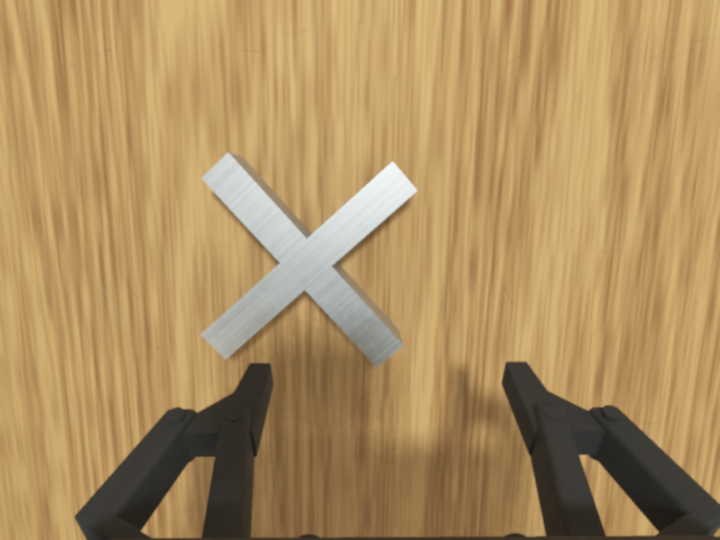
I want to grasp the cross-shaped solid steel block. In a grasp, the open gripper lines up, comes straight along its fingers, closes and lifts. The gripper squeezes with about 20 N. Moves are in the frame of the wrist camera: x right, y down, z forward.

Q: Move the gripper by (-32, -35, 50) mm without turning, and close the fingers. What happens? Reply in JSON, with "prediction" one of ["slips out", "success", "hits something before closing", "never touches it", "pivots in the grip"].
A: {"prediction": "success"}

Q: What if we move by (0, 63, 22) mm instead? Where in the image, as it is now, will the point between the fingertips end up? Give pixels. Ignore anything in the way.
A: (383, 536)

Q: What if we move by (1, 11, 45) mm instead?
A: (383, 375)
